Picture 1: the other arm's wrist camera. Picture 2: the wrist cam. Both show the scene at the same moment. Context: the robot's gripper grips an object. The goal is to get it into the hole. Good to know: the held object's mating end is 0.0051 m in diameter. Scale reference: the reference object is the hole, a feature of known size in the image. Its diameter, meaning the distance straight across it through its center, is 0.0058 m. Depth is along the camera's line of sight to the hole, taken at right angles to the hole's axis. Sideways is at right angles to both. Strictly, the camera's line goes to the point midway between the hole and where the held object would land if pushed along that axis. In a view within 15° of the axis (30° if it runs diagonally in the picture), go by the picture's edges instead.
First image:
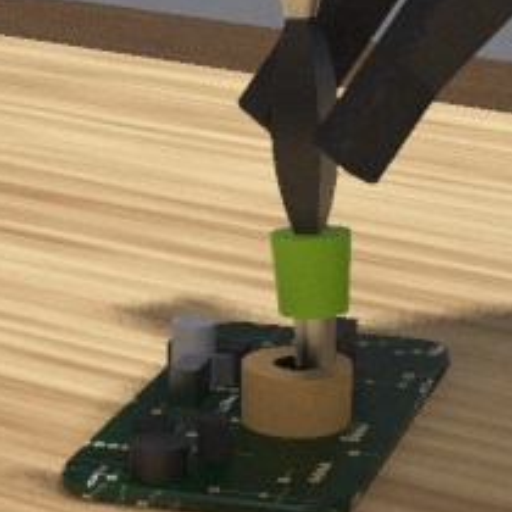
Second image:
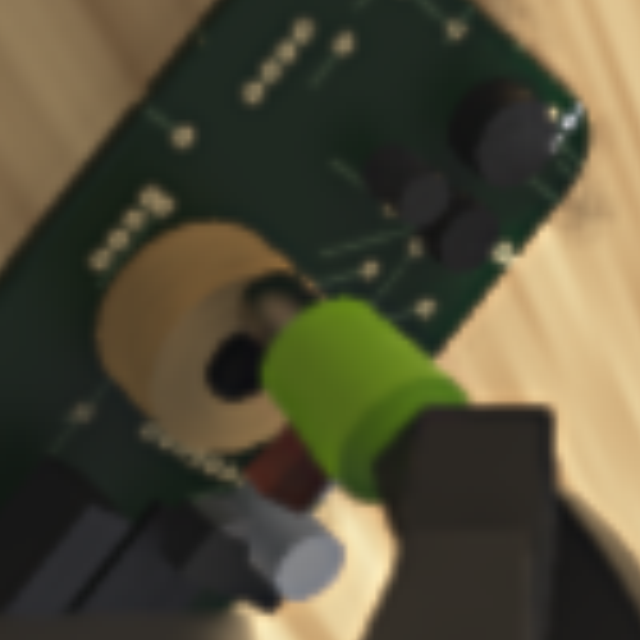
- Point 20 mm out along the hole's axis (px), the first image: [300, 207]
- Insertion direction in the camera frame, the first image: [-0.02, 0.91, 0.41]
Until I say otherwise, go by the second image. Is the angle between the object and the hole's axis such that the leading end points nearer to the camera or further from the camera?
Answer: Nearer
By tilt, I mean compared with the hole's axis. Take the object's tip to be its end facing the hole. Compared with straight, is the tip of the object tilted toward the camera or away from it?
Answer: The tip is tilted 5° toward the camera.
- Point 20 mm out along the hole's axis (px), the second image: [405, 517]
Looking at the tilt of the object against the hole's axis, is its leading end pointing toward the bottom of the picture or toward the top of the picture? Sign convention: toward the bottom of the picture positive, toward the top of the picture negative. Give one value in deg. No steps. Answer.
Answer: -3
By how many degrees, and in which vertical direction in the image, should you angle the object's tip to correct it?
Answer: 3° down
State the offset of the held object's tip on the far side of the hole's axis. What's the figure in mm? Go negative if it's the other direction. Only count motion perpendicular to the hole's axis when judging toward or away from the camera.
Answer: -4
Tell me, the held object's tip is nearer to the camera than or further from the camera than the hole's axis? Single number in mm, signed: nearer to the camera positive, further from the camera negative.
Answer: 4
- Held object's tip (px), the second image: [268, 299]
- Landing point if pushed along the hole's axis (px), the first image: [315, 377]
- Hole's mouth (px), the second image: [245, 364]
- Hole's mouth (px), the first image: [297, 363]
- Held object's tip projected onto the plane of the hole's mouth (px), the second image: [254, 287]
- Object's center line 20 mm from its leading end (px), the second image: [438, 475]
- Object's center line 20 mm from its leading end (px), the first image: [309, 202]
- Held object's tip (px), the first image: [316, 363]
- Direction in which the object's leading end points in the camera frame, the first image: [0.04, 0.94, 0.33]
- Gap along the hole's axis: 2 mm
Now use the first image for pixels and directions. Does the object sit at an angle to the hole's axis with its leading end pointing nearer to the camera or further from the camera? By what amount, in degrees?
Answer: Nearer, 4°
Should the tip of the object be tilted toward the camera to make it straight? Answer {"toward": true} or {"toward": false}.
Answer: {"toward": false}
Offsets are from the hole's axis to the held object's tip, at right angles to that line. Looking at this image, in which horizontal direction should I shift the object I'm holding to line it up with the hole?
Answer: To the left.
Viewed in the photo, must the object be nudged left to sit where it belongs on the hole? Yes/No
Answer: Yes
